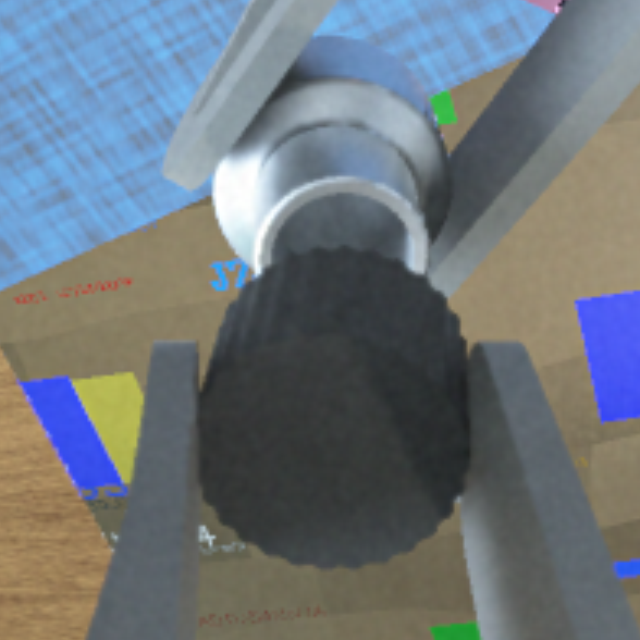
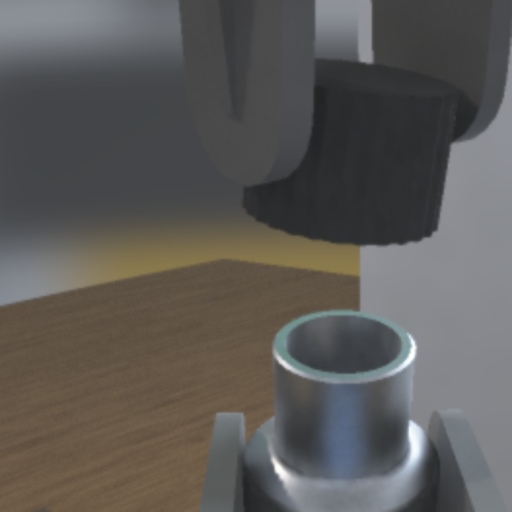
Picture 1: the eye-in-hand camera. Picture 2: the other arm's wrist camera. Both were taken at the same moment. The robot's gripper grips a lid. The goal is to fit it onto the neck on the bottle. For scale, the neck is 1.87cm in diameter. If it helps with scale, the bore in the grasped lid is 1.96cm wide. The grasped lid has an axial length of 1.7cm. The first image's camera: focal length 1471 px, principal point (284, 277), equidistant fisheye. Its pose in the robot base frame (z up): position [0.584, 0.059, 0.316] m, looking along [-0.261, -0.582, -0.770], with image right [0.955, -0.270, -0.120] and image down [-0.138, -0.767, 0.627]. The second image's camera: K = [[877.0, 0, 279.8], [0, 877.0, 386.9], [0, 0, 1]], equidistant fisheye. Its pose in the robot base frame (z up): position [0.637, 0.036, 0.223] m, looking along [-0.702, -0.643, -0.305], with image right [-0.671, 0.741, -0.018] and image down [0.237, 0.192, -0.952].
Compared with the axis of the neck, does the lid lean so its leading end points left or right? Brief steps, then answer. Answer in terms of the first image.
Leading end at (341, 360)
10 mm back along its center line: (334, 414)
If it were straight, that would be at (347, 415)
The difference has a component of 13.3 px left
At about 11.03 px/mm, that's 13.3 / 11.03 = 1.2 mm
Its rear end leans asin(1.2 / 10) = 7° that way, so its leading end points right
Final answer: Right
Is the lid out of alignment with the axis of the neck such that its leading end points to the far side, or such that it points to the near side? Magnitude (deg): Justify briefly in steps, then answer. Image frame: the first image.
If it were straight, the lid would be seen about 30° from end-on
It's seen about 29° from end-on
Its rear end leans 30 - 29 = 1° to the near side, so its leading end points to the far side
Final answer: Far side, 1°
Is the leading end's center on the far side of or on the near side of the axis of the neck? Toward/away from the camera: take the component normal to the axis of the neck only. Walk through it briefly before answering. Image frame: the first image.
The first image: leading end at (341, 360), neck at (342, 259)
The second image: leading end at (340, 211), neck at (343, 342)
Let g be the gap along the axis, d the offset away from the first image's camera, and s the offset to the right in the first image
s ≈ -1.4 mm
In the first image it looks 9.7 mm out along the axis: 0.44 g + 0.9 d + 0.01 s = 9.7
In the second image it looks 16.3 mm out along the axis: 0.87 g + 0.36 d - 0.35 s = 16.3
Solving: g = 17.2 mm, d = 2.4 mm
Final answer: Far side
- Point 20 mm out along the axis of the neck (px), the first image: (355, 351)
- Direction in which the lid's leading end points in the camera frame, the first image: [0.10, -0.44, 0.89]
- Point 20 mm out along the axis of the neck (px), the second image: (346, 198)
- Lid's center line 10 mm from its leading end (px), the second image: (349, 133)
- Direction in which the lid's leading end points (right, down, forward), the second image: [-0.09, 0.87, 0.49]
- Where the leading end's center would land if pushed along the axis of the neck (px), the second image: (338, 332)
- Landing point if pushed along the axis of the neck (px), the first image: (332, 280)
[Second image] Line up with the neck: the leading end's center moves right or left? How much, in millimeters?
Right, 0.7 mm
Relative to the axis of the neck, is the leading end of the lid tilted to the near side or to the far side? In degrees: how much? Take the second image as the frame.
Near side, 4°
